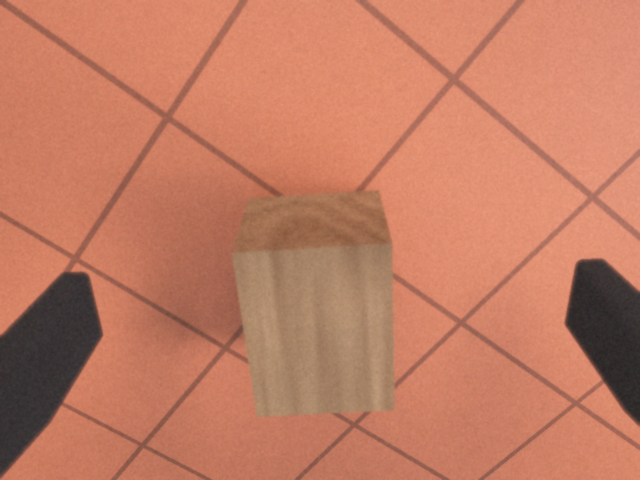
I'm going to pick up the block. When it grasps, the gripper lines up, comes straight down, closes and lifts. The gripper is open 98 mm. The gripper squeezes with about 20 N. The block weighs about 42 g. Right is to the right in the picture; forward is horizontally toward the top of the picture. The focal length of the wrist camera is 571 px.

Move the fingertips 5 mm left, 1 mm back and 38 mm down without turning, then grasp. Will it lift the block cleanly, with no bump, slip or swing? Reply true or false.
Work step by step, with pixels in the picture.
Open fingertips: (128, 231) and (494, 221)
Their height above the table: 18 mm
Way in: clear.
The fingers overlap it by 17 mm from their tips.
Width at the pads: 38 mm
Once gripped, the pads press on it head-on.
Weight: about 42 g
Center of mass: (319, 300), 23 mm horizontally from the middle of where it's gripped
The pads can hold that.
Answer: true

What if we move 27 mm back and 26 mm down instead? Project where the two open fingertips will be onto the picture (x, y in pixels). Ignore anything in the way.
(147, 337) and (512, 328)
